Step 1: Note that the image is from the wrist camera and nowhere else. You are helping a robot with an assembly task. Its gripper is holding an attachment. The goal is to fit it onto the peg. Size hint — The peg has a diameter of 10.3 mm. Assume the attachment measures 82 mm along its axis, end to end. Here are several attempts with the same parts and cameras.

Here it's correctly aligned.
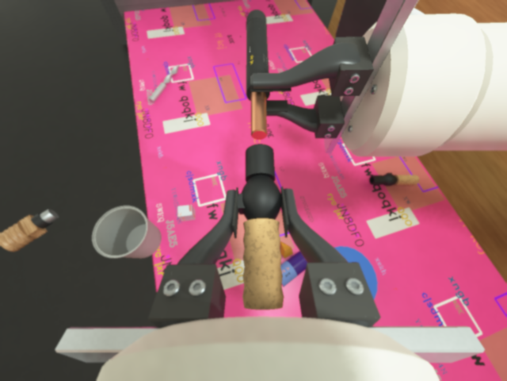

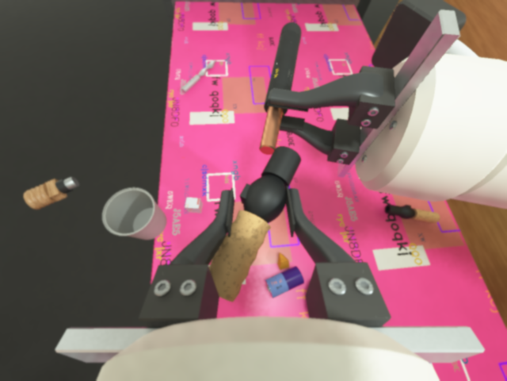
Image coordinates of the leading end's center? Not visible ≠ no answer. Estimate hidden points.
(287, 155)
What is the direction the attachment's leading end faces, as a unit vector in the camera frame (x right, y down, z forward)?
[0.46, -0.82, 0.33]

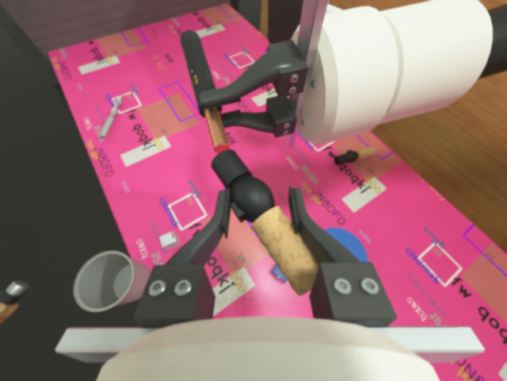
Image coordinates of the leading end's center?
(223, 159)
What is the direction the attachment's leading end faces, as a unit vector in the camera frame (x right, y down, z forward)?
[-0.56, -0.75, 0.36]

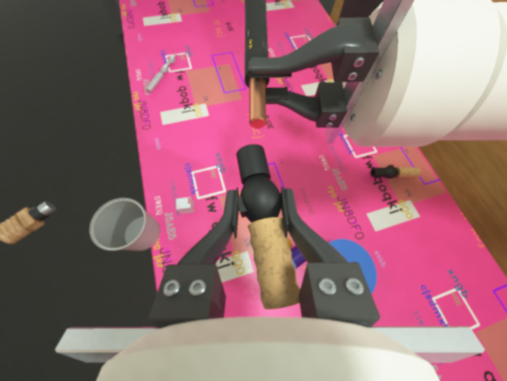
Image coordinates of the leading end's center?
(250, 152)
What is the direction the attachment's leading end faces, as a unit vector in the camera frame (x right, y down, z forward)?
[-0.19, -0.91, 0.36]

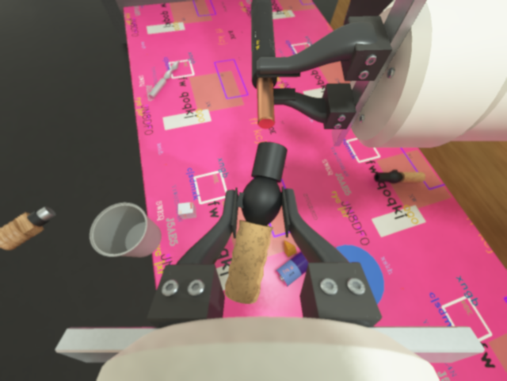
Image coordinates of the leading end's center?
(272, 147)
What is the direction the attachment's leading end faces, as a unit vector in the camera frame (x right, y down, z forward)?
[0.21, -0.97, 0.10]

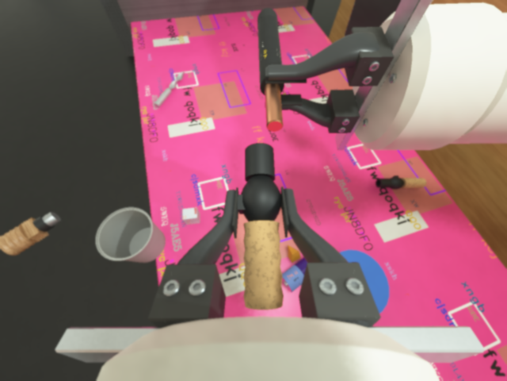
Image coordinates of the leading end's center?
(259, 150)
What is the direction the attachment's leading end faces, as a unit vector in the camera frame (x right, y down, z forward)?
[-0.02, -0.95, 0.31]
